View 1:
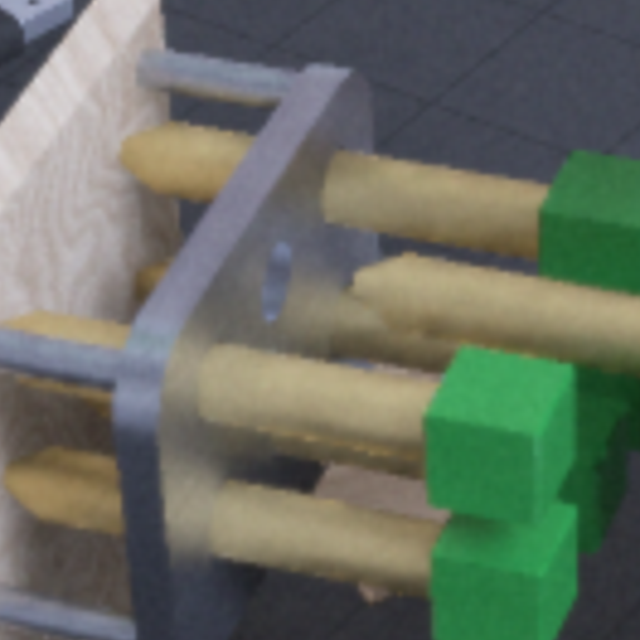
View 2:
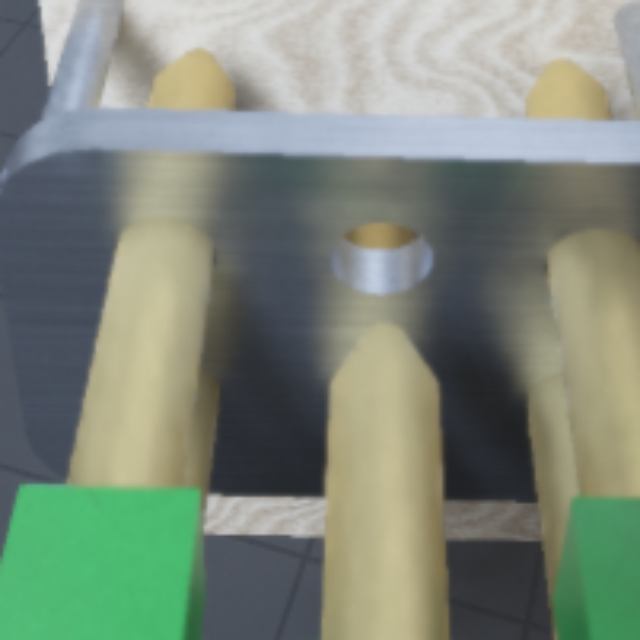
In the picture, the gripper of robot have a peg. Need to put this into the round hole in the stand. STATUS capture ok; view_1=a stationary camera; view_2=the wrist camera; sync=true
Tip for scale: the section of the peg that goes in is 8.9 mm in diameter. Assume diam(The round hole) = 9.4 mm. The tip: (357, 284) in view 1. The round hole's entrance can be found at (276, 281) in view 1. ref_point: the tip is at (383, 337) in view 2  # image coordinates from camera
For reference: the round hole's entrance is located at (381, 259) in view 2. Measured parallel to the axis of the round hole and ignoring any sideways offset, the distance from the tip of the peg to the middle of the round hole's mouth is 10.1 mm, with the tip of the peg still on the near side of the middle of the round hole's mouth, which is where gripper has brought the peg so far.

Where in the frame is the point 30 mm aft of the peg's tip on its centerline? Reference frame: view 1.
(606, 330)

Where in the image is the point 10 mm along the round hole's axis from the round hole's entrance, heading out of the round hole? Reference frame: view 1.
(357, 296)

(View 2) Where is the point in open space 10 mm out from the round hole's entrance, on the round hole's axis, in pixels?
(381, 348)

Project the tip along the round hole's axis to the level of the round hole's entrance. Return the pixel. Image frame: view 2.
(383, 246)

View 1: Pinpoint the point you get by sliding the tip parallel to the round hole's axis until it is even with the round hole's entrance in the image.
(276, 269)
